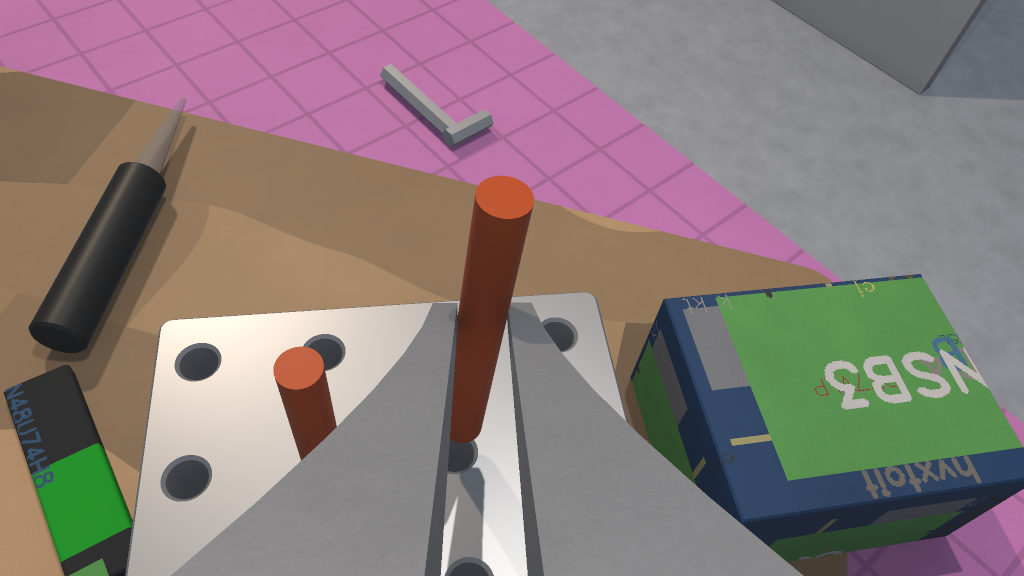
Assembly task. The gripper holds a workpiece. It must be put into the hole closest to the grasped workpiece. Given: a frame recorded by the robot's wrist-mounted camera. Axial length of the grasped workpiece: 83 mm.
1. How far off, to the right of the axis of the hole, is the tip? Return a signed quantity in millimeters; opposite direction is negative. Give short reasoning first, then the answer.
Tip at [462, 424], hole at [454, 451]
Gap along the axis ≈ 10.1 mm
Pushed straight in, it lands at [460, 441]
Its miss has a component of 5.0 px to the right
Scale that way ≈ 3.8 px/mm
Offset = 5.0 / 3.8 = 1.3 mm
=> 1.3

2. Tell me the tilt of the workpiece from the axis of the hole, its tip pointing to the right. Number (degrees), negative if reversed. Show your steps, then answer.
Tip at [462, 424]
50 mm back along its center line: [483, 310]
If it were straight, that would be at [471, 315]
The difference has a component of 12.0 px to the right
At about 4.92 px/mm, that's 12.0 / 4.92 = 2.4 mm
Its top leans asin(2.4 / 50) = 3° that way, so its tip points to the left
=> -3

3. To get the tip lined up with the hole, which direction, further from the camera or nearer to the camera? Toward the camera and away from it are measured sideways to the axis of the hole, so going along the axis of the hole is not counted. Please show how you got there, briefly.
Tip at [462, 424], hole at [454, 451]
Gap along the axis ≈ 10.1 mm
Pushed straight in, it lands at [460, 441]
Its miss has a component of 10.5 px further from the camera
Scale that way ≈ 3.53 px/mm
Offset = 10.5 / 3.53 = 3.0 mm
=> nearer

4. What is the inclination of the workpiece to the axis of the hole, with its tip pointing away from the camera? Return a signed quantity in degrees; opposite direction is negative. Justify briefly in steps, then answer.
Tip at [462, 424]
50 mm back along its center line: [483, 310]
If it were straight, that would be at [471, 315]
The difference has a component of 5.3 px further from the camera
At about 4.07 px/mm, that's 5.3 / 4.07 = 1.3 mm
Its top leans asin(1.3 / 50) = 1° that way, so its tip points nearer to the camera
=> -1
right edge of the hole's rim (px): [474, 453]
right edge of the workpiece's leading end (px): [481, 426]
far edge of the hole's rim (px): [456, 433]
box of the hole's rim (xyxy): [435, 433, 474, 470]
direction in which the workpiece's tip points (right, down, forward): [-0.13, 0.60, 0.79]
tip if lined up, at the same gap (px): [456, 435]
